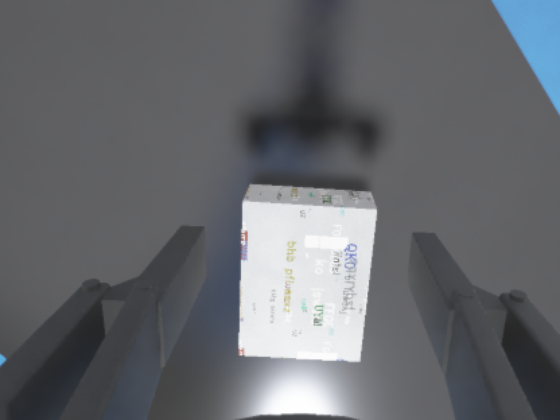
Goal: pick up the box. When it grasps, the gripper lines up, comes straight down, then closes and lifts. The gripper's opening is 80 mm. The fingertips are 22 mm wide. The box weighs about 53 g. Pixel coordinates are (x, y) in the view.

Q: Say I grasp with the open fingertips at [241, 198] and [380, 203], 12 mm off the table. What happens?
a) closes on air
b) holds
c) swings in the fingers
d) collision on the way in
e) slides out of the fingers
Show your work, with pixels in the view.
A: Way in: clear.
The fingers overlap it by 18 mm from their tips.
Width at the pads: 71 mm
Once gripped, the pads press on it head-on.
Weight: about 53 g
Center of mass: [305, 273], 44 mm horizontally from the middle of where it's gripped
The pads can hold that.
Answer: b
